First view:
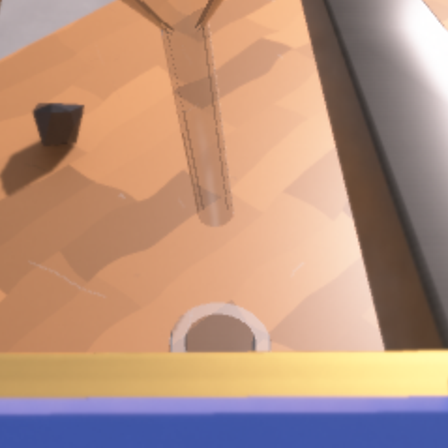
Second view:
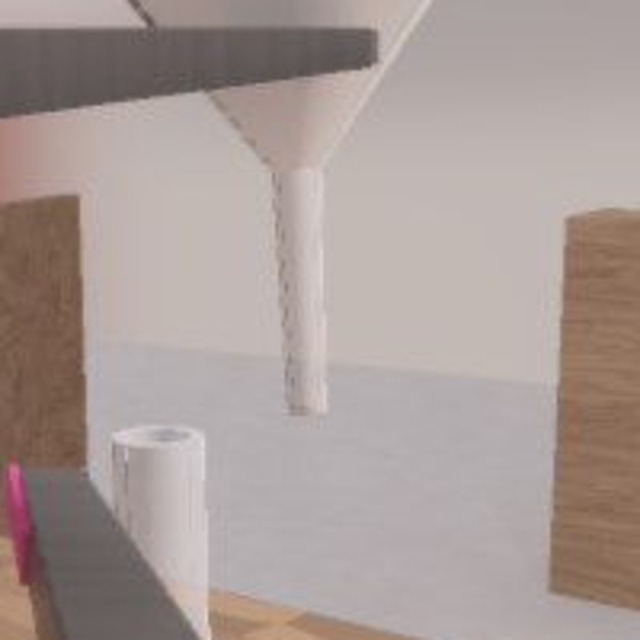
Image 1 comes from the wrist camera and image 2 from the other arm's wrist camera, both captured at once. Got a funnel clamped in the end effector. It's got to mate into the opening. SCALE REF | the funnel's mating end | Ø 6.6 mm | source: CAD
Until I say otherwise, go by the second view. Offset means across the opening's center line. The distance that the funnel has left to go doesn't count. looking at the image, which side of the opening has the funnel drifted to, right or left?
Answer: right
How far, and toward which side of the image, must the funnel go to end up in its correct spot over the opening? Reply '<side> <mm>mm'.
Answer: left 21mm
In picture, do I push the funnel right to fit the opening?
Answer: No
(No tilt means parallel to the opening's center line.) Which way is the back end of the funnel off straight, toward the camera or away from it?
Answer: Away from the camera, by 8°.
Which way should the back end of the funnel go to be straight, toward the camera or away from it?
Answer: Toward the camera, by 8°.
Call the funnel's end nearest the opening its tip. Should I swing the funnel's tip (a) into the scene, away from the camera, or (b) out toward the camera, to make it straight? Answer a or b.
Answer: a
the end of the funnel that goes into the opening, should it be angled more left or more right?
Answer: left
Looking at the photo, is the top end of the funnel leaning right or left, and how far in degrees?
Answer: Left, 2°
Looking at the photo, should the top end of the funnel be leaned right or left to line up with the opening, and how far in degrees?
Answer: Right, 2°
